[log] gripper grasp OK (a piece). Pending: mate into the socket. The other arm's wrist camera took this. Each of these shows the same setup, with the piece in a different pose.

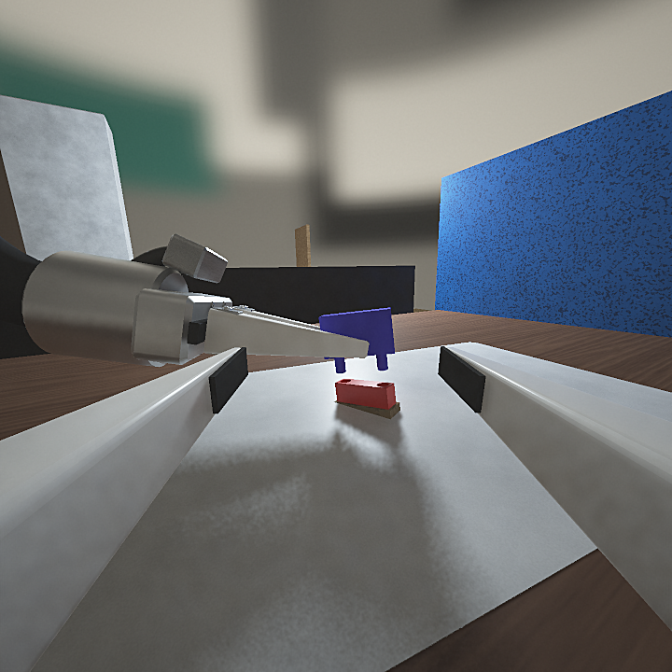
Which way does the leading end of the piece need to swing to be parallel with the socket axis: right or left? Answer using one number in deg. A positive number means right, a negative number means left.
0.0
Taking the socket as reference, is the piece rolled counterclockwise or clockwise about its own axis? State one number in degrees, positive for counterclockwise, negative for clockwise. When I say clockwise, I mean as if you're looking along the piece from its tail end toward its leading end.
26.3
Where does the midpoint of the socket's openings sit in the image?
[363, 382]
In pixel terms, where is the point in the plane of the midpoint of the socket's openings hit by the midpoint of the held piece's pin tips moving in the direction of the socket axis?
[362, 379]

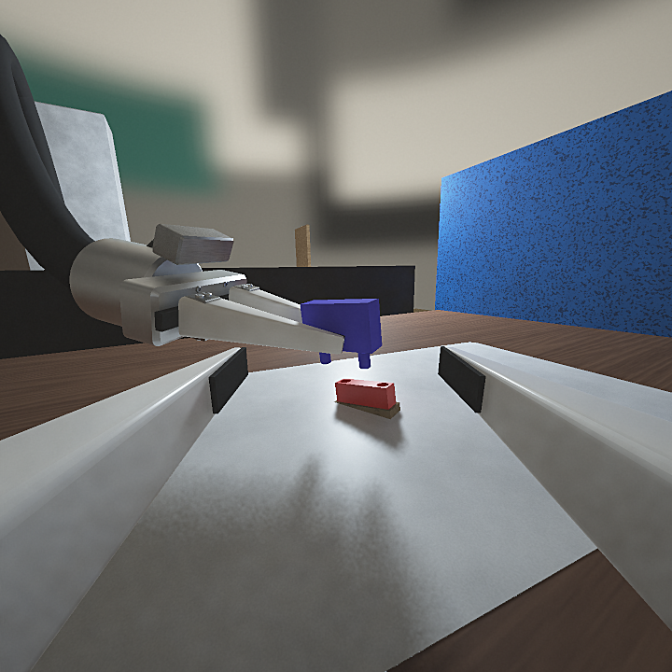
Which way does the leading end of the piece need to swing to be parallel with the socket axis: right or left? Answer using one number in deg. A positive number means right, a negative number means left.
0.8
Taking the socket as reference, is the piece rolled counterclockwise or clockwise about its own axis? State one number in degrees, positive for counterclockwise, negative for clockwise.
3.9
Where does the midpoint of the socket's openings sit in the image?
[363, 382]
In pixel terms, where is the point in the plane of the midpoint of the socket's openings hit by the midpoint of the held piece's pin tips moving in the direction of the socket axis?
[347, 388]

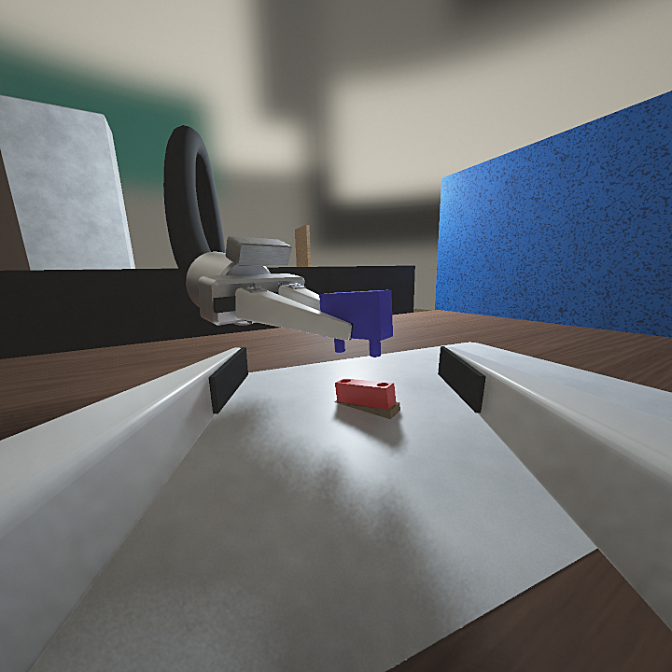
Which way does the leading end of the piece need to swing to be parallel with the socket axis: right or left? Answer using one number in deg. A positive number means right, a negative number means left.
3.2
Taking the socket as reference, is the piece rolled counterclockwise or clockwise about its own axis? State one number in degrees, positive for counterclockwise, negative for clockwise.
-3.5
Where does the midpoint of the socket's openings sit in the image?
[363, 382]
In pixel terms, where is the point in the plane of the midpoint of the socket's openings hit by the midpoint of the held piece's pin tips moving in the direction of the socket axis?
[360, 382]

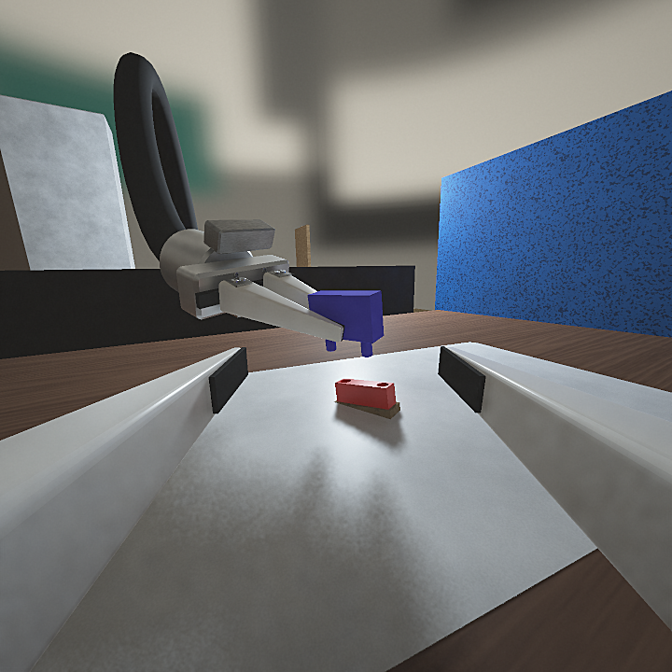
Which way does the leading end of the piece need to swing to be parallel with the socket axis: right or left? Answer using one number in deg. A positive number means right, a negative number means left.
1.2
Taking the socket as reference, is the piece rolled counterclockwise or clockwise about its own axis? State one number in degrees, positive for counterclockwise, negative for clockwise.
0.0
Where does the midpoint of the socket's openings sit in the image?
[363, 382]
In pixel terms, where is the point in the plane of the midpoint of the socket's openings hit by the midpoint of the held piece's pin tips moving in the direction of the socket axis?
[352, 381]

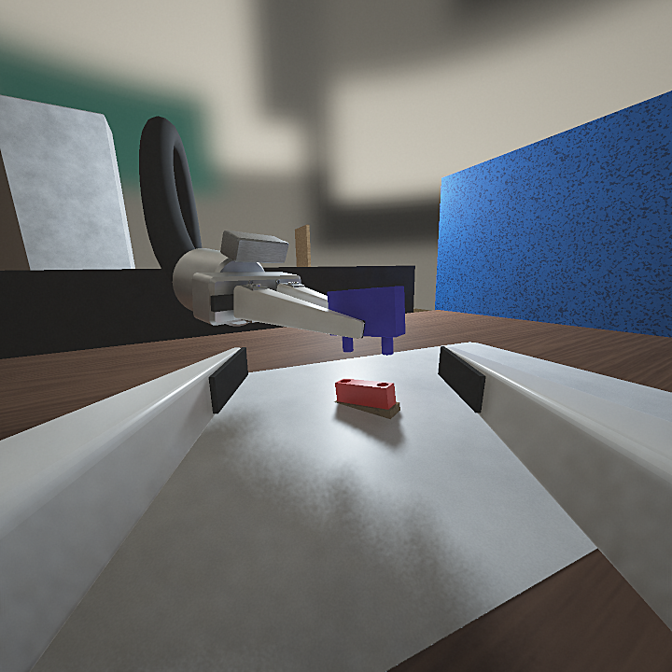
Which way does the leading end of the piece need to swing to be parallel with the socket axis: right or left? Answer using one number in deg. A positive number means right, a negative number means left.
3.3
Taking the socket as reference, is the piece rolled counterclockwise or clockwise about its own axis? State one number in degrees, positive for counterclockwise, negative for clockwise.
1.6
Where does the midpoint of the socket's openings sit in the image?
[363, 382]
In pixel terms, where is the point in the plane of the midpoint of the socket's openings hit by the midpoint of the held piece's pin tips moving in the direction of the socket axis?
[370, 383]
